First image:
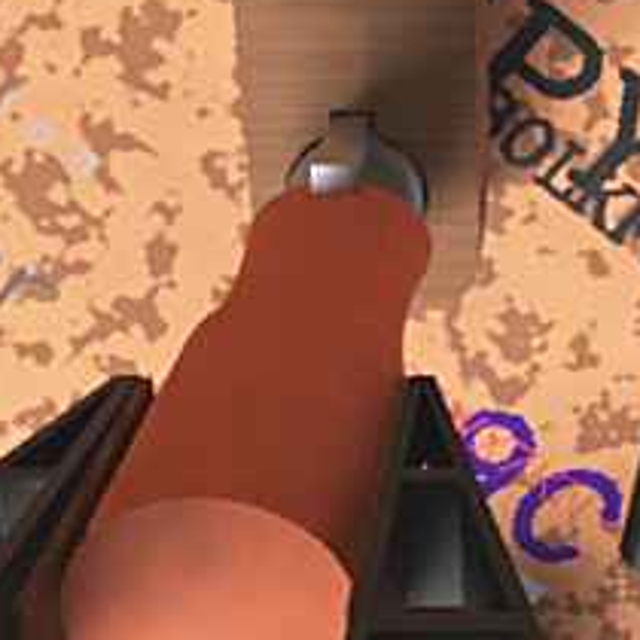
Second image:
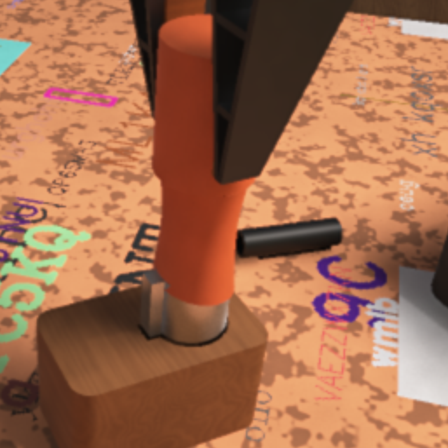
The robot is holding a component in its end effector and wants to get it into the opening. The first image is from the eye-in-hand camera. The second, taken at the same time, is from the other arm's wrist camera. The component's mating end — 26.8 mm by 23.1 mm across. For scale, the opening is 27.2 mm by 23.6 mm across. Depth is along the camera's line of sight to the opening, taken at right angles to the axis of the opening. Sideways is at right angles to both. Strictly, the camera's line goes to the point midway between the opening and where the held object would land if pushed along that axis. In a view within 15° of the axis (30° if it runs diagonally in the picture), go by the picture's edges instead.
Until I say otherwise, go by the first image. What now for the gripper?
It's lined up and straight, so slide it straight in.
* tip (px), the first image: (356, 197)
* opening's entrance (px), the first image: (356, 196)
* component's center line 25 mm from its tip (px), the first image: (330, 271)
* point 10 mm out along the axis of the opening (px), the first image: (347, 224)
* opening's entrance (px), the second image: (188, 319)
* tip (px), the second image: (188, 319)
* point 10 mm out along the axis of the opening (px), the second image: (191, 294)
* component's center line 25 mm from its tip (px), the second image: (195, 253)
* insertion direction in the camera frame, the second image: [-0.03, 0.81, 0.59]
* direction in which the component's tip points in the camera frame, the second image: [-0.03, 0.81, 0.59]
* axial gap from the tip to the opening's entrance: 0.2 mm
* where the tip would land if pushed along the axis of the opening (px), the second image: (188, 319)
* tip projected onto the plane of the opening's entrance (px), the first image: (356, 196)
